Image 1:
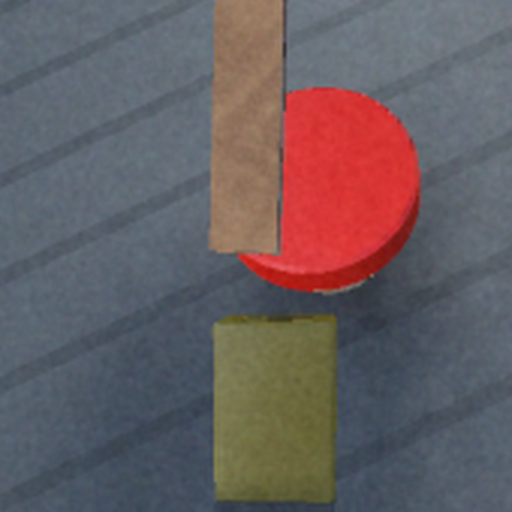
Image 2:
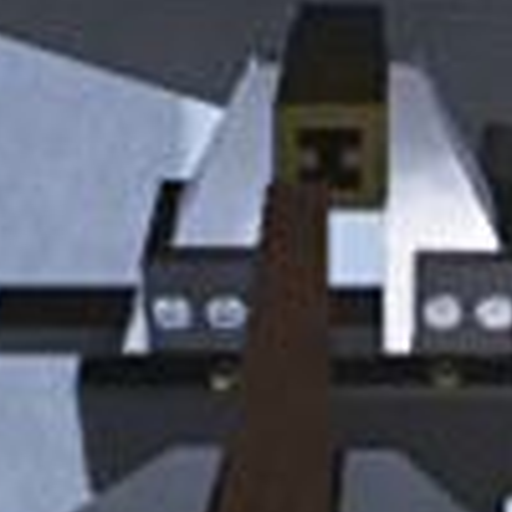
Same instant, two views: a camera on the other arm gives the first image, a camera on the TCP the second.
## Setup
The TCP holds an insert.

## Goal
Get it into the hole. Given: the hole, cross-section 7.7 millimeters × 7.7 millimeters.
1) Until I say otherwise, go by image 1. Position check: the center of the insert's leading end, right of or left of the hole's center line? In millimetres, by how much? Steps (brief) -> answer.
Tip at (246,253), hole at (279,318)
Gap along the axis ≈ 7.7 mm
Pushed straight in, it lands at (247,320)
Its miss has a component of 32.0 px left
Scale that way ≈ 8.47 px/mm
Offset = 32.0 / 8.47 = 3.8 mm
=> left, 3.8 mm
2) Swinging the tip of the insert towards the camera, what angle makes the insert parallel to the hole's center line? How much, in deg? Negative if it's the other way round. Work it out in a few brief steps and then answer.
If it were straight, the insert would be seen about 91° from end-on
It's seen about 92° from end-on
Its back end leans 92 - 91 = 1° away from the camera, so its tip points towards the camera
=> -1
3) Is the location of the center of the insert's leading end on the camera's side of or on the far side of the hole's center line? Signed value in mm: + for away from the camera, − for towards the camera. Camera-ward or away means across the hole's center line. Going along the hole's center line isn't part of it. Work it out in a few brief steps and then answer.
Image 1: tip at (246,253), hole at (279,318)
Image 2: tip at (298,211), hole at (329,159)
Let g be the gap along the axis, d the offset away from image 1's camera, and s the offset to the right in image 1
s ≈ -3.8 mm
In image 1 it looks 7.5 mm out along the axis: 1.0 g + 0.07 d = 7.5
In image 2 it looks 6.2 mm out along the axis: 0.34 g - 0.93 d - 0.16 s = 6.2
Solving: g = 7.7 mm, d = -3.2 mm
=> -3.2
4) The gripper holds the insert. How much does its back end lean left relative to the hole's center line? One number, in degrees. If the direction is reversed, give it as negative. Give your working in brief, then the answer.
Tip at (246,253)
20 mm back along its center line: (251,74)
If it were straight, that would be at (245,72)
The difference has a component of 5.3 px right
At about 8.97 px/mm, that's 5.3 / 8.97 = 0.6 mm
Its back end leans asin(0.6 / 20) = 2° that way, so its tip points left
=> -2
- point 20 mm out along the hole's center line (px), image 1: (279,148)
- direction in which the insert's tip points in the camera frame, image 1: [-0.04, 1.00, 0.09]
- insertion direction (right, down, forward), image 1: [-0.01, 0.99, 0.13]
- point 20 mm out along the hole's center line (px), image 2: (324,223)
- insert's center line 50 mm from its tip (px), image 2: (283,428)
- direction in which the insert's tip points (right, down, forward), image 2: [-0.06, -0.27, 0.96]
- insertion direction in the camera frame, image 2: [-0.03, -0.30, 0.95]
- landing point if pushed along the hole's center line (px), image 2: (301,187)
